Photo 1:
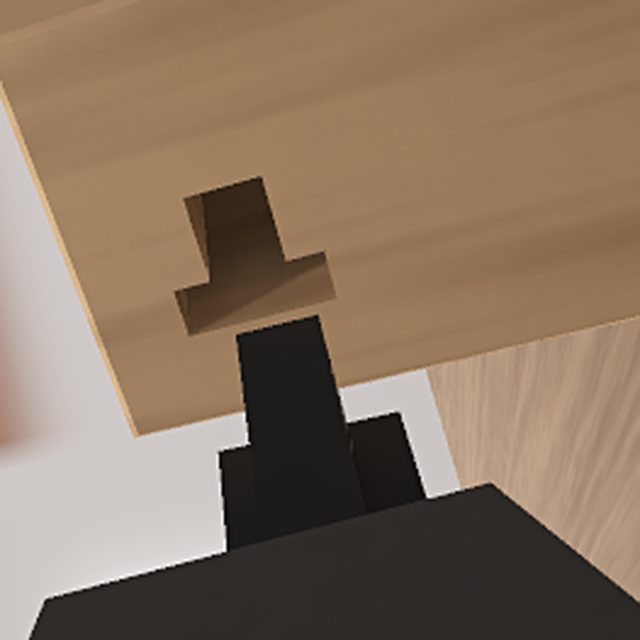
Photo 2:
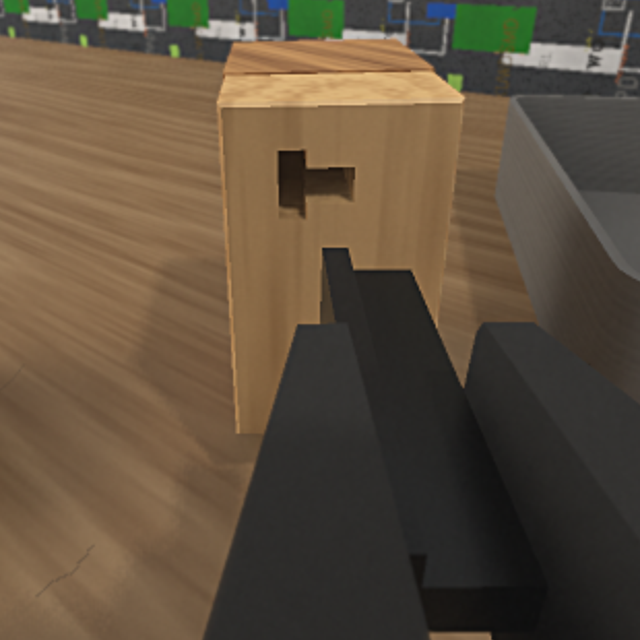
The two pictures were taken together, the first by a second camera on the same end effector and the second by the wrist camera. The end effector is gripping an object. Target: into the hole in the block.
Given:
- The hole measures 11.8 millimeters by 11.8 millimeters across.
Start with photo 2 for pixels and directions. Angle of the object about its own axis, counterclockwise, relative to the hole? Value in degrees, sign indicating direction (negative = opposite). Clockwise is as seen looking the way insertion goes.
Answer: -1
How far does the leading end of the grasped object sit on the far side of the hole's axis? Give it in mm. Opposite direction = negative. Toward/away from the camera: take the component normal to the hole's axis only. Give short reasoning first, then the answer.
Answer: Photo 2: leading end at (365, 286), hole at (316, 185)
Photo 1: leading end at (298, 400), hole at (242, 254)
Let g be the gap along the axis, d the offset away from photo 2's camera, and s the offset to the right in photo 2
s ≈ 3.2 mm
In photo 2 it looks 12.7 mm out along the axis: 0.39 g + 0.92 d - 0.04 s = 12.7
In photo 1 it looks 8.5 mm out along the axis: 0.48 g - 0.31 d - 0.82 s = 8.5
Solving: g = 25.3 mm, d = 3.2 mm
=> 3.2
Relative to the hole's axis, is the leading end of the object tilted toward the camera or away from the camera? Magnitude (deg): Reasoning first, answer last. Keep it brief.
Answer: If it were straight, the object would be seen about 34° from end-on
It's seen about 34° from end-on
Its back end leans 34 - 34 = 0°
=> 0 degrees
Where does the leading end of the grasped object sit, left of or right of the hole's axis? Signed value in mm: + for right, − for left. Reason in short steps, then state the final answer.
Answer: Leading end at (365, 286), hole at (316, 185)
Gap along the axis ≈ 25.1 mm
Pushed straight in, it lands at (340, 199)
Its miss has a component of 20.8 px right
Scale that way ≈ 6.43 px/mm
Offset = 20.8 / 6.43 = 3.2 mm
=> 3.2
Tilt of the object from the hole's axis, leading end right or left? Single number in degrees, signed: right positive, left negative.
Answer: 0
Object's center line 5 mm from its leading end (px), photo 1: (309, 456)
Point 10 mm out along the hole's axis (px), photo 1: (252, 324)
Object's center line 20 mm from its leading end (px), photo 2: (400, 412)
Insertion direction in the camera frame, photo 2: [0.00, -0.42, 0.91]
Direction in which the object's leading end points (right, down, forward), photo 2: [0.00, -0.42, 0.91]
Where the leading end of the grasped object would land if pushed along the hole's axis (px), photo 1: (260, 201)
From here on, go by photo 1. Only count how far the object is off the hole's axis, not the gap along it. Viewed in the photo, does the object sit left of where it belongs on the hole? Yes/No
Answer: No
